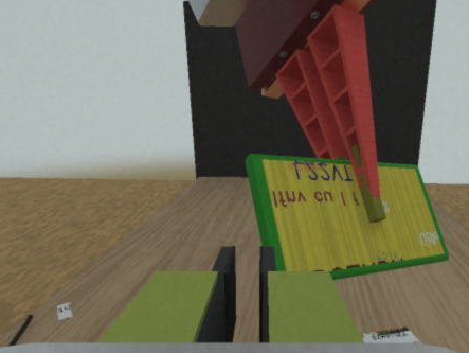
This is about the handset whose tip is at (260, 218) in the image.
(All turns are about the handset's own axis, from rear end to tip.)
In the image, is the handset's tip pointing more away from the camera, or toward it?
Toward
